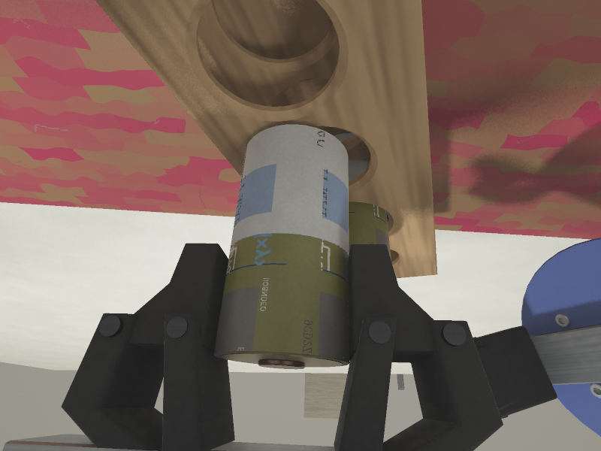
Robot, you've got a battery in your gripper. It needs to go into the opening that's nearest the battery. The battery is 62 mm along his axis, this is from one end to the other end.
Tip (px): (296, 159)
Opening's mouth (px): (320, 167)
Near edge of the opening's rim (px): (322, 131)
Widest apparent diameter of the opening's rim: 102 px
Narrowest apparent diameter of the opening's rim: 64 px
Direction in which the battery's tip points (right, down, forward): [0.05, -0.90, 0.44]
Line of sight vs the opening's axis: 51°
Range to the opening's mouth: 11.8 cm
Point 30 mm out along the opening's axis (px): (319, 248)
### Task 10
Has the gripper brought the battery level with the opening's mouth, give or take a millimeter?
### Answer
Yes
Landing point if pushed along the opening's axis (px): (296, 157)
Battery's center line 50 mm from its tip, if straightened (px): (288, 313)
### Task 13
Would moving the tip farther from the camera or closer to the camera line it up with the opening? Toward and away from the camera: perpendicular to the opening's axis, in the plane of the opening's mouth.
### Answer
Farther
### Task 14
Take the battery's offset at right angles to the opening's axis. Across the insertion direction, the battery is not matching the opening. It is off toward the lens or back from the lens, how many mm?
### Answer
Toward the lens, 5.1 mm.
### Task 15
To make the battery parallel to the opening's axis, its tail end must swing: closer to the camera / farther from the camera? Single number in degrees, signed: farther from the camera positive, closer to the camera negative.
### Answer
-3
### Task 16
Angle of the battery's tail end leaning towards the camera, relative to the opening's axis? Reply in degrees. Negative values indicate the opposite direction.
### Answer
-3
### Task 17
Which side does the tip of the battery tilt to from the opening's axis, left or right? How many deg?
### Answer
Right, 1°
